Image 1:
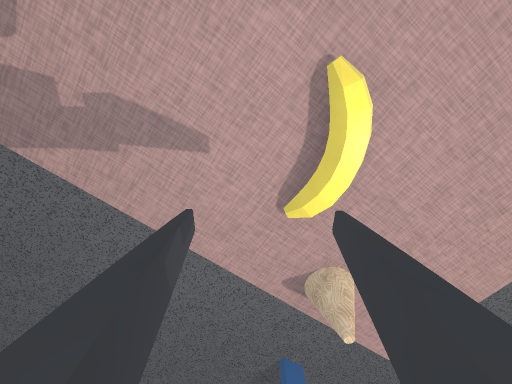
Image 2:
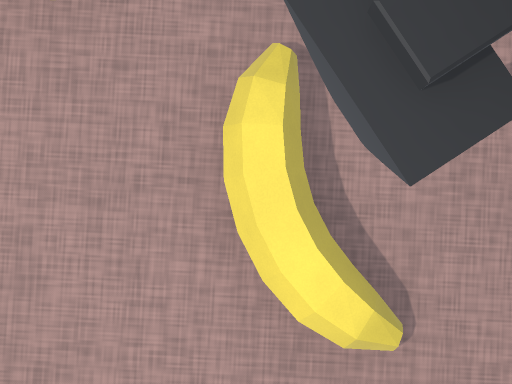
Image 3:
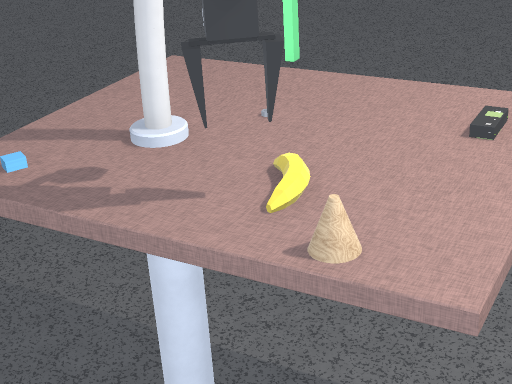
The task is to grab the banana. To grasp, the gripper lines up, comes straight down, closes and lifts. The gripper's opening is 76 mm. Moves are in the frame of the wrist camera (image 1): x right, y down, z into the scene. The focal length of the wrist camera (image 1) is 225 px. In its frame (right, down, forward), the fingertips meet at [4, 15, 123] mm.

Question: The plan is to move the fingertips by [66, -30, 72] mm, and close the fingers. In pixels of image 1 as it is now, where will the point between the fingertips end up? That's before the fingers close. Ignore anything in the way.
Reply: [337, 174]

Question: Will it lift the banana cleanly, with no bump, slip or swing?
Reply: No.
